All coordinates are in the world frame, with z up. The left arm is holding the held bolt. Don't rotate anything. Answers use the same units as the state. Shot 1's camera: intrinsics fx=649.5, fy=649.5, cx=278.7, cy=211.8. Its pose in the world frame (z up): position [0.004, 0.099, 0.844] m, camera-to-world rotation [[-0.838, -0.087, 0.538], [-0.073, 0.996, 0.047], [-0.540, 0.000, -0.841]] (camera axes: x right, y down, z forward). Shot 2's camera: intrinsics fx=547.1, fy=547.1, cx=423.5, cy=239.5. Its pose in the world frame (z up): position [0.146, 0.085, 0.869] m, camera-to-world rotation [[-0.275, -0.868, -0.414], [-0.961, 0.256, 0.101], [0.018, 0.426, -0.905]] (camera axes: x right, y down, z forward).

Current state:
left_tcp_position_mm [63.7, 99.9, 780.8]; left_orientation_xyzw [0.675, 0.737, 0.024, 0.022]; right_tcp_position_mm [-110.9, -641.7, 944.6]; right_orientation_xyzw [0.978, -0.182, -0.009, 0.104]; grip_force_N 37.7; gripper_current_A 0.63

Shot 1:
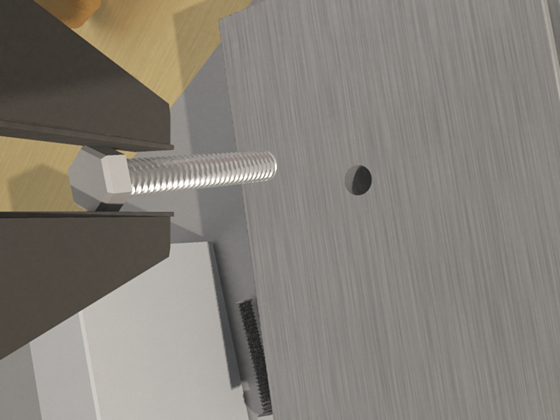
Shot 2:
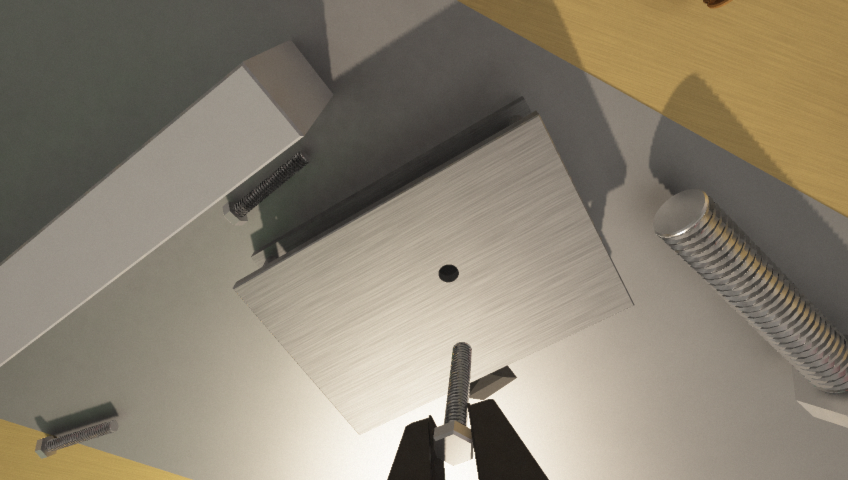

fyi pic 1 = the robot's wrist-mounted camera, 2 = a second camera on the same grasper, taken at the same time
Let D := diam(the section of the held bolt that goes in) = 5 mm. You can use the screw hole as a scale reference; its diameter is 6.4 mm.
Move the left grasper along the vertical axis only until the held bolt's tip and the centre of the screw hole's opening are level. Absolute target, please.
[63.7, 99.9, 743.4]
